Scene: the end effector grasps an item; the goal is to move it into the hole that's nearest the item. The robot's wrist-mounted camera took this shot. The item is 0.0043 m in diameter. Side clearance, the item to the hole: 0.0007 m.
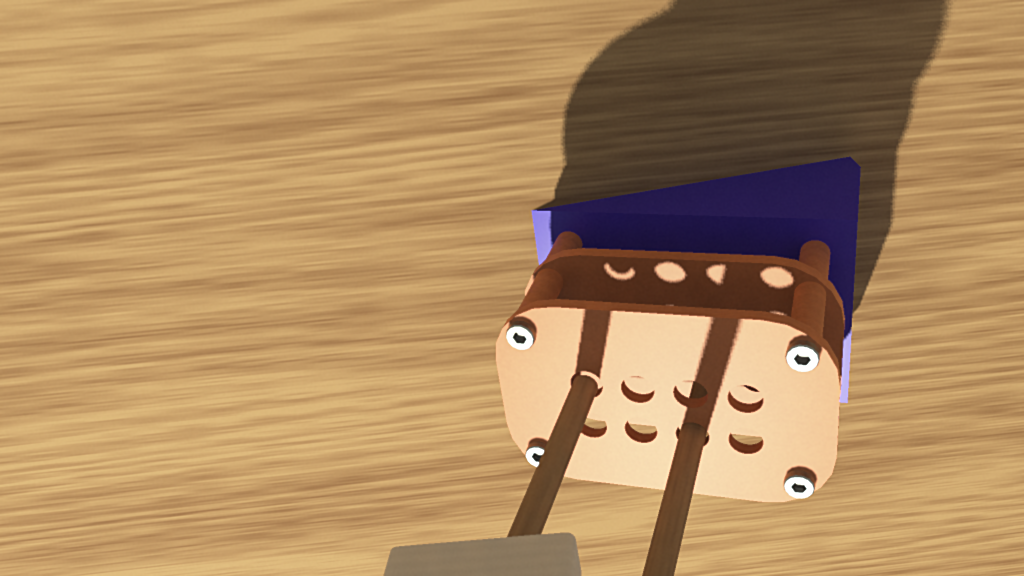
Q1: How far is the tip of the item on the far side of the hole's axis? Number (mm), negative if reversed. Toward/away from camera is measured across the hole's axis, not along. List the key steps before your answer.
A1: Tip at (585, 385), hole at (586, 384)
Gap along the axis ≈ 0.2 mm
Pushed straight in, it lands at (585, 384)
Its miss has a component of 0.2 px towards the camera
Scale that way ≈ 4.57 px/mm
Offset = 0.2 / 4.57 = 0.0 mm
Answer: 0.0
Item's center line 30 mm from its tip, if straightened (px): (533, 514)
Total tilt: 0°
